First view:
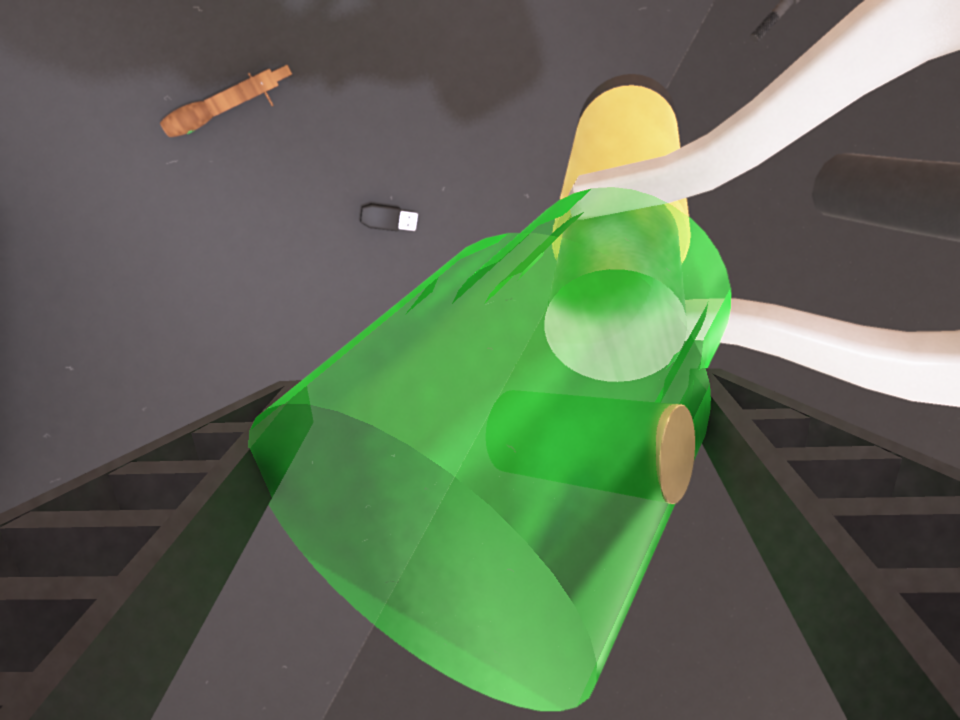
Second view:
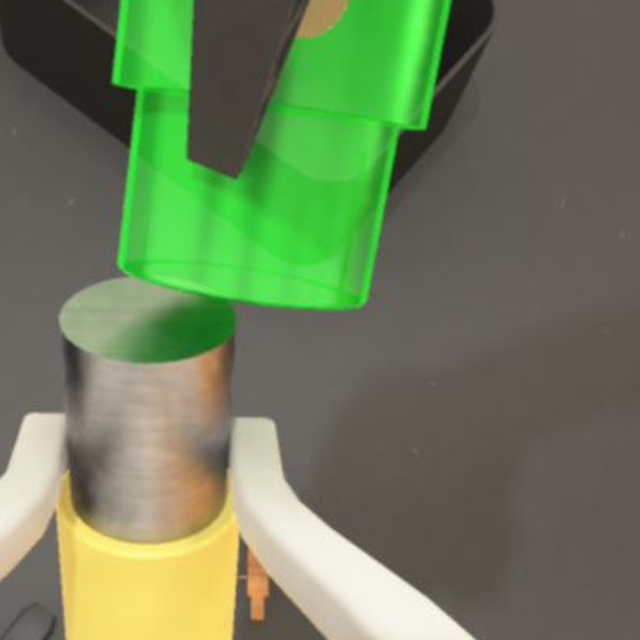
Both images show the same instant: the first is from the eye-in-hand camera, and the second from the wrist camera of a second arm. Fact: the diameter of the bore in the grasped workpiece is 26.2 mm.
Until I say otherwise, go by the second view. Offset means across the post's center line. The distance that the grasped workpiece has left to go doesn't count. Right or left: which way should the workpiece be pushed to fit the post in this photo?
It should be pushed to the left.
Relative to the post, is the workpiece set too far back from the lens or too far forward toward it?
Too far forward toward the lens, 4 mm.
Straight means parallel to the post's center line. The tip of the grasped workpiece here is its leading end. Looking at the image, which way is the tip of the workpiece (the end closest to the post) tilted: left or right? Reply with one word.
left
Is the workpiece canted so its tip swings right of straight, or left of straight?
Left
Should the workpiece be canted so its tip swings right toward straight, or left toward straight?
Right
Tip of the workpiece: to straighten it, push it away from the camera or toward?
Away
